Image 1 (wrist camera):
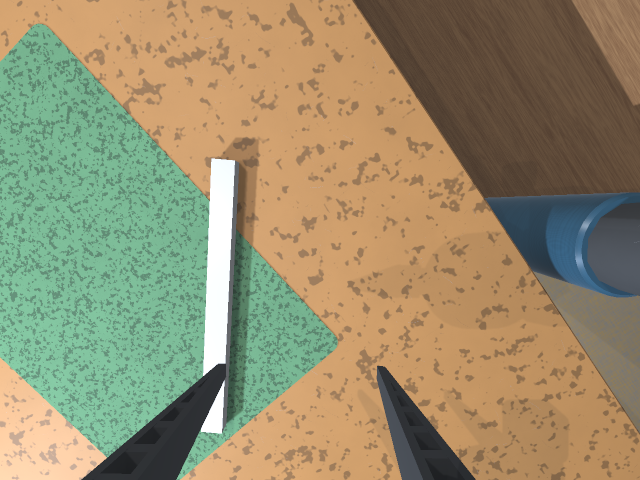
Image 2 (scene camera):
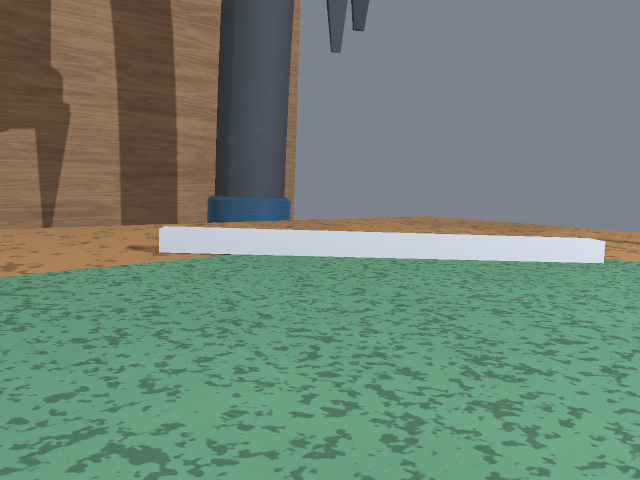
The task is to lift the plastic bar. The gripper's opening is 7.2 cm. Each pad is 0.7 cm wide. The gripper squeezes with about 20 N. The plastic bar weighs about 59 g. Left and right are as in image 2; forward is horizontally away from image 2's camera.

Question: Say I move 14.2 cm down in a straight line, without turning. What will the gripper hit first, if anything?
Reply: The table
